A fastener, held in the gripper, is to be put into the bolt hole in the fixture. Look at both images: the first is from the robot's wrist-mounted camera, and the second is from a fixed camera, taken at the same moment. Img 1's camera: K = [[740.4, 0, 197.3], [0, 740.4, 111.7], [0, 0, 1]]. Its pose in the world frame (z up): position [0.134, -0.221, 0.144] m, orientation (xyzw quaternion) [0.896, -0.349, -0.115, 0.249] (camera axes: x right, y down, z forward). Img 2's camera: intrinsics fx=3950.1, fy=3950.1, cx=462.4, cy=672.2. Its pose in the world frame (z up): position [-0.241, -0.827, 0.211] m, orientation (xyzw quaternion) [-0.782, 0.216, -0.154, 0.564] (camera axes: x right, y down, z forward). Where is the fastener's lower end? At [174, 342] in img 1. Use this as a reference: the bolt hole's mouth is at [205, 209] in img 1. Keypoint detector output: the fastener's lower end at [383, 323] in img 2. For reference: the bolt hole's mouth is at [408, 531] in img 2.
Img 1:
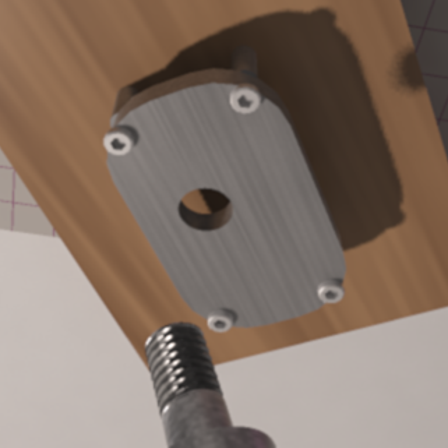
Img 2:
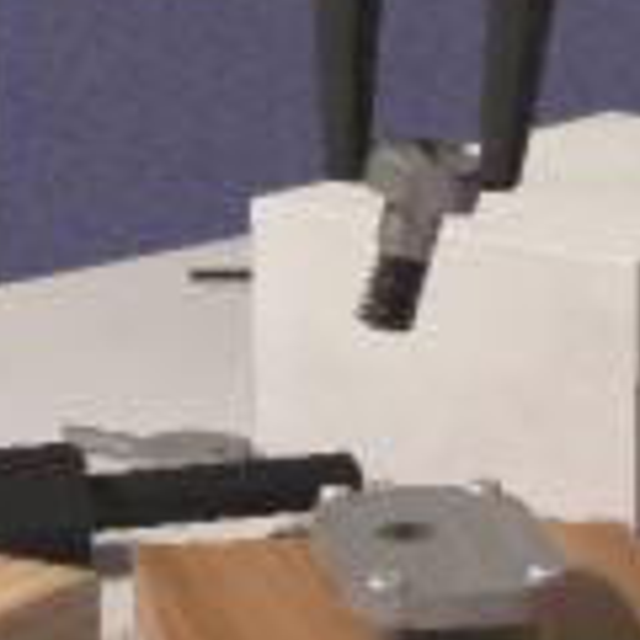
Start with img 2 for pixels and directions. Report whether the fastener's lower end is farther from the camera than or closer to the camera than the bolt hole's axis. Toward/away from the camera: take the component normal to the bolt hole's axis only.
Farther
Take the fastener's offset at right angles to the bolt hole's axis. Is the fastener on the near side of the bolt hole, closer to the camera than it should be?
No
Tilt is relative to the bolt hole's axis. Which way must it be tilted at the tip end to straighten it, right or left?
right
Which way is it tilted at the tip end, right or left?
left
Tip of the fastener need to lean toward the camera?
Yes
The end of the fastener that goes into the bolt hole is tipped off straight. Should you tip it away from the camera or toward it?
toward
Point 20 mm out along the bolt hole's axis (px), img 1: [202, 282]
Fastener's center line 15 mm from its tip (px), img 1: [197, 423]
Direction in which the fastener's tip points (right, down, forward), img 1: [-0.24, -0.53, 0.81]
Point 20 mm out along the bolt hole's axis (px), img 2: [407, 413]
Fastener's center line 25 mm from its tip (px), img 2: [423, 178]
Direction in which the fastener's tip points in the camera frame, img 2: [-0.26, 0.89, 0.38]
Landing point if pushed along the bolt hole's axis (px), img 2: [385, 528]
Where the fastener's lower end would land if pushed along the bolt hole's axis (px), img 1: [184, 205]
